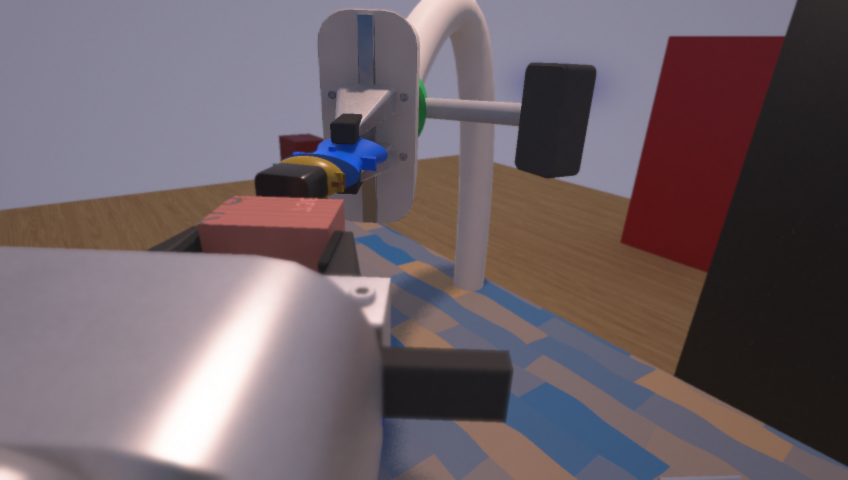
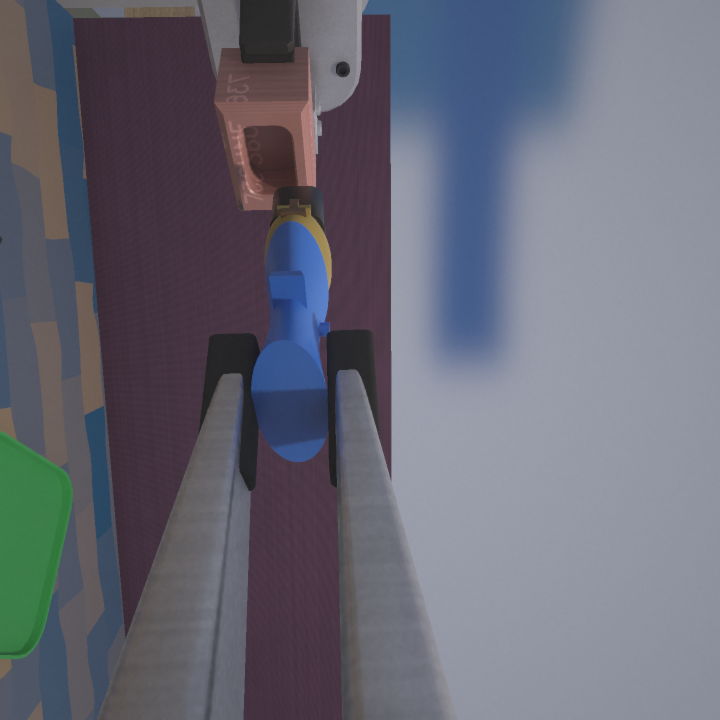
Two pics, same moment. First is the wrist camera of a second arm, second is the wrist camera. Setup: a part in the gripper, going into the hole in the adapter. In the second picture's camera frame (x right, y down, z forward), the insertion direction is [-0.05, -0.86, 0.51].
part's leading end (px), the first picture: (281, 192)
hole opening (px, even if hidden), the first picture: (296, 229)
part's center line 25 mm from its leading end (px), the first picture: (315, 173)
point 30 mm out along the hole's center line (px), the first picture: (318, 198)
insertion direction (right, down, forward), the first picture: [-0.02, 0.42, -0.91]
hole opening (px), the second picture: (269, 163)
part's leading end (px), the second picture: (300, 221)
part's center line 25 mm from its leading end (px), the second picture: (297, 281)
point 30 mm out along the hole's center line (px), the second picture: (264, 251)
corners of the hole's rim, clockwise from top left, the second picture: (236, 127), (290, 126), (297, 194), (250, 195)
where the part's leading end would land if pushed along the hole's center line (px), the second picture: (301, 186)
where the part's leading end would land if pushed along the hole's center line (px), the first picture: (268, 205)
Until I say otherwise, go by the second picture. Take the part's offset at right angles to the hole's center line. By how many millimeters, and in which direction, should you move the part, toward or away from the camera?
6.6 mm toward the camera
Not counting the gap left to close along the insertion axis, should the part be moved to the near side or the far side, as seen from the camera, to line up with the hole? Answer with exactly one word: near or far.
near
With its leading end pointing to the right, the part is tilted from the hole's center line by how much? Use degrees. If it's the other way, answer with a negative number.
+2
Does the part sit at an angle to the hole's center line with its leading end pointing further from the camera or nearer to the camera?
further
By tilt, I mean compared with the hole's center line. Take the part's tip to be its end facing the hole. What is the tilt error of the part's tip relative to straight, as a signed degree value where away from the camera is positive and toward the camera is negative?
+12°
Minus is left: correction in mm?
-8.5 mm
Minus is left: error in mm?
8.5 mm
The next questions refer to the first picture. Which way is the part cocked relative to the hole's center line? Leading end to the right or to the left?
left
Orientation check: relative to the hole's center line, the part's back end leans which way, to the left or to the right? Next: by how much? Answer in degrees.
12° right
